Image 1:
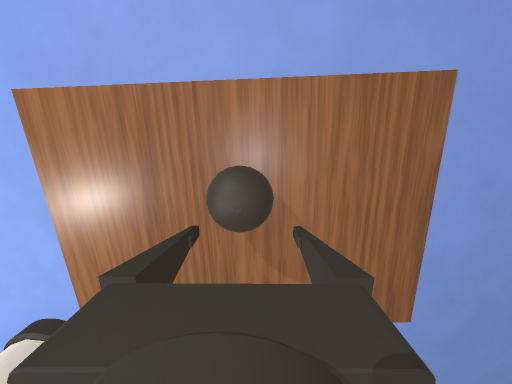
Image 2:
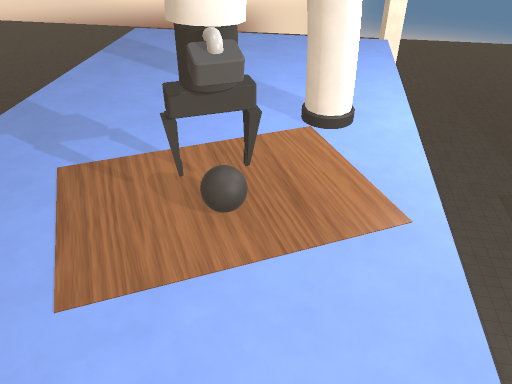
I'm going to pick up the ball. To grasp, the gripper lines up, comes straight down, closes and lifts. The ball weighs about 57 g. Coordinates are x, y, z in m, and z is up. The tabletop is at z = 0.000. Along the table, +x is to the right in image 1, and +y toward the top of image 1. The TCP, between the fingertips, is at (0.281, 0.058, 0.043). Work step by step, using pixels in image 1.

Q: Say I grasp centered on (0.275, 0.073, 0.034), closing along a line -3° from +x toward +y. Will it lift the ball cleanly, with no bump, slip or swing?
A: Open fingertips: (194, 207) and (284, 212)
Their height above the table: 0.034 m
Way in: clear.
The fingers overlap it by 0.023 m from their tips.
Width at the pads: 0.053 m
Once gripped, the pads press on it about 15° from head-on.
Weight: about 57 g
Center of mass: (240, 198), 0.009 m horizontally from the middle of where it's gripped
The pads can hold that.
Answer: Yes.
